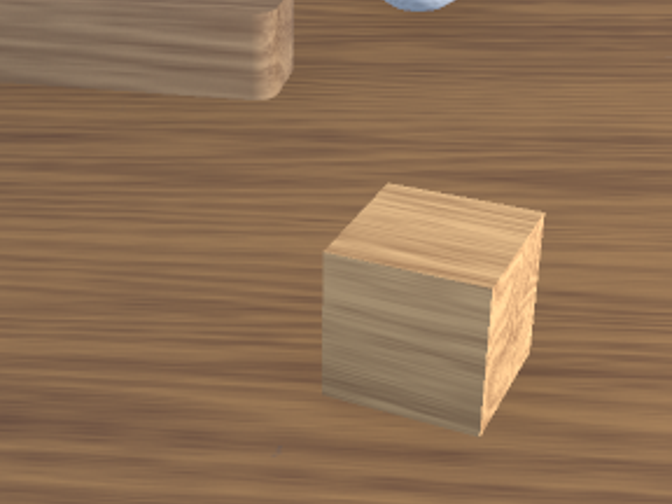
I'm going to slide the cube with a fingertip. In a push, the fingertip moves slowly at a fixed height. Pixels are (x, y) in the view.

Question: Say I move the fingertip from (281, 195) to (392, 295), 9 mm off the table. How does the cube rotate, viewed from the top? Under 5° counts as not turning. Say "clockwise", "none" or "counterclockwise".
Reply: clockwise
